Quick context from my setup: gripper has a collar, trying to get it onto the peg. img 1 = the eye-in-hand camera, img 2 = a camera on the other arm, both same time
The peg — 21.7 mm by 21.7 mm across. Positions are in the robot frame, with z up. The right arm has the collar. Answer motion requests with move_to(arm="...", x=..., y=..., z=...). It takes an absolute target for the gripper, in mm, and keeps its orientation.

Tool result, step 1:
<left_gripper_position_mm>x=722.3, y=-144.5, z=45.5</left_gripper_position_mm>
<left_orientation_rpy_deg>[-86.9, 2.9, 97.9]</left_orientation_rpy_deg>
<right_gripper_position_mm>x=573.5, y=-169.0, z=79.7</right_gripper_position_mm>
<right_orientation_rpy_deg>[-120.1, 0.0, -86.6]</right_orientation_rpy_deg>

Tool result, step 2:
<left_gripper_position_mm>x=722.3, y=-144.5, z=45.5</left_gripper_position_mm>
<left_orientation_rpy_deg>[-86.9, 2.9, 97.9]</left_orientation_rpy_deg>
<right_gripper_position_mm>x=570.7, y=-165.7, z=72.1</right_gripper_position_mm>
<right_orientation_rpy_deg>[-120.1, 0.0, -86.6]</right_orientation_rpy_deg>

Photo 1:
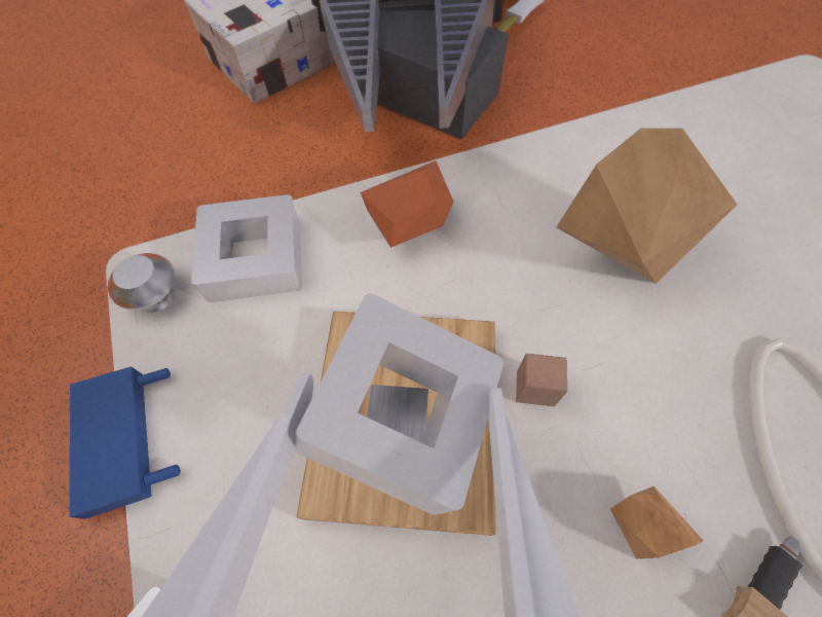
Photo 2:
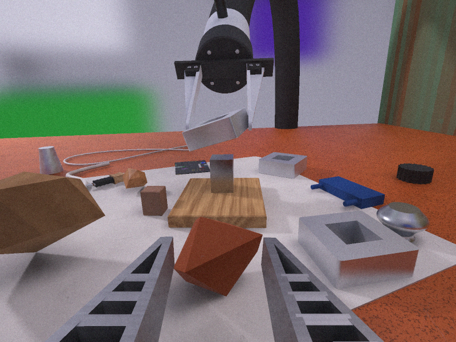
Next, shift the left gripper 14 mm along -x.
move_to(arm="left", x=708.3, y=-144.5, z=45.5)
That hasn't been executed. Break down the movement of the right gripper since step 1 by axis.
x=-2.8, y=3.3, z=-7.6
